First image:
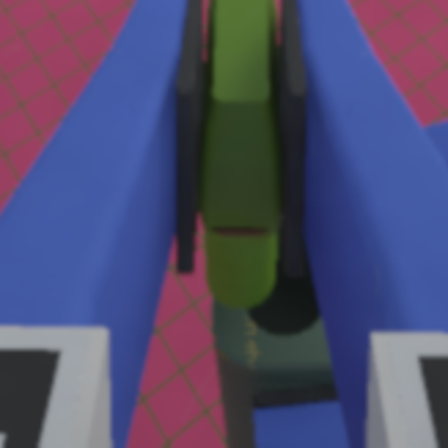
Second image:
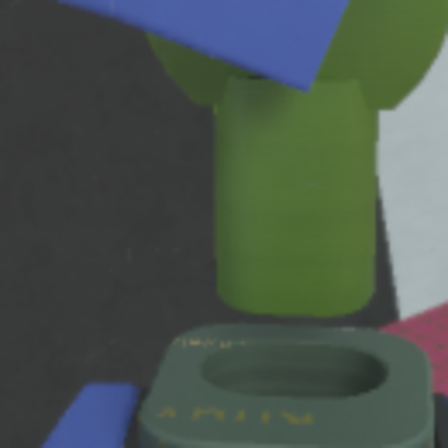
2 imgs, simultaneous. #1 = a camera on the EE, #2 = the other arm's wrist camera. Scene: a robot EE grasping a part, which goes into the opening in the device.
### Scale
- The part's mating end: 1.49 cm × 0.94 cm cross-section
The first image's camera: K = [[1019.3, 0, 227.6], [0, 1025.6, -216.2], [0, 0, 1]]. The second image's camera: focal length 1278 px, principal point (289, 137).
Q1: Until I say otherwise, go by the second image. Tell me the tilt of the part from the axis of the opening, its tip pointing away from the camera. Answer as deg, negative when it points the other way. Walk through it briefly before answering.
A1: If it were straight, the part would be seen about 68° from end-on
It's seen about 65° from end-on
Its back end leans 68 - 65 = 3° closer to the camera, so its tip points farther from the camera
=> 3
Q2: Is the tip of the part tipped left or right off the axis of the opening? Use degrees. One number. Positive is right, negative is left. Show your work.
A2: Tip at (294, 294)
20 mm back along its center line: (296, 91)
If it were straight, that would be at (297, 88)
The difference has a component of 1.1 px left
At about 11.06 px/mm, that's 1.1 / 11.06 = 0.1 mm
Its back end leans asin(0.1 / 20) = 0° that way
=> 0
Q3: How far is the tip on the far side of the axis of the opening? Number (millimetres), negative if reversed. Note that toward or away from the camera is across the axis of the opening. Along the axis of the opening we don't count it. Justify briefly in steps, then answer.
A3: The second image: tip at (294, 294), opening at (293, 367)
The first image: tip at (239, 257), opening at (283, 273)
Let g be the gap along the axis, d the offset away from the second image's camera, and s the offset to the right in the second image
s ≈ 0.0 mm
In the second image it looks 6.8 mm out along the axis: 0.9 g + 0.43 d = 6.8
In the first image it looks -5.8 mm across the axis (right is positive): -1.0 d - 0.05 s = -5.8
Solving: g = 4.8 mm, d = 5.8 mm
=> 5.8
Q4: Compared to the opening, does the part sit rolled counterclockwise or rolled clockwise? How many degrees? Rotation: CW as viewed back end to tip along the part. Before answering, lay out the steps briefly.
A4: Across its tip, its midline runs from (221, 291) to (368, 297)
Matched to the opening, that would run from (221, 291) to (368, 297)
So it's rolled about 0°
=> 0°
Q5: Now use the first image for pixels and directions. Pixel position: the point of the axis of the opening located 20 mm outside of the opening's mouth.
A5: (278, 186)
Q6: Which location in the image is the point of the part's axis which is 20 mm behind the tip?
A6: (240, 167)
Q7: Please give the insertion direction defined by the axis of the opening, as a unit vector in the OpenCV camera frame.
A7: [0.06, 0.83, 0.56]
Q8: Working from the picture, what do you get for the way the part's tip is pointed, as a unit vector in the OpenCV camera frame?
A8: [0.00, 0.83, 0.56]
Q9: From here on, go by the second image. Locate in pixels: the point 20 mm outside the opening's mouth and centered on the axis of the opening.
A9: (296, 156)
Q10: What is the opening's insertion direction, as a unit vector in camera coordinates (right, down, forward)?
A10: [-0.01, 0.97, 0.26]
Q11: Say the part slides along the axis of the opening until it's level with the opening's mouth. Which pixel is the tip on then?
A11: (294, 340)
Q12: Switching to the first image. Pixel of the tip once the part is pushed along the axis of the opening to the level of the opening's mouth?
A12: (241, 277)
